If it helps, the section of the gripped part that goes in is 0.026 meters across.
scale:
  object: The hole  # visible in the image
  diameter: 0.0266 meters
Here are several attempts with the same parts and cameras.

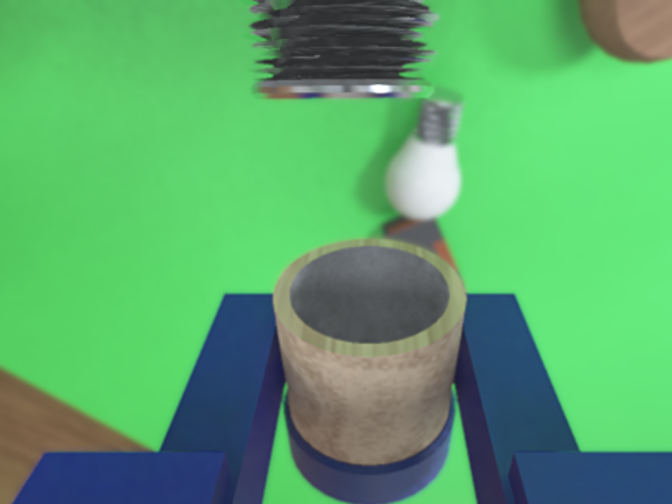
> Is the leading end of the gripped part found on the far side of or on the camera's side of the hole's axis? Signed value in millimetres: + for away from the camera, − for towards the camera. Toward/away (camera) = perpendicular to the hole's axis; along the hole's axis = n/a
6
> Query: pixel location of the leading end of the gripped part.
[342, 98]
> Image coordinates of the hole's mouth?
[369, 289]

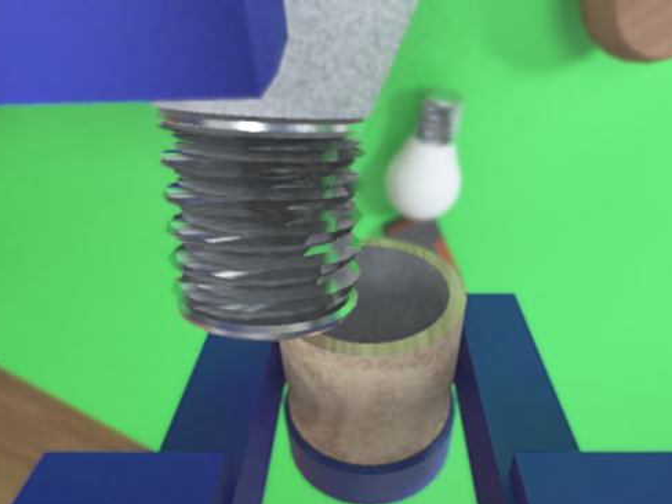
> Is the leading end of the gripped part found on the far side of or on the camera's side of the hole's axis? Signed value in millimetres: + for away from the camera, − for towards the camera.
-9
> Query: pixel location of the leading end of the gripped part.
[269, 303]
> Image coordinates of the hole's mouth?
[369, 289]
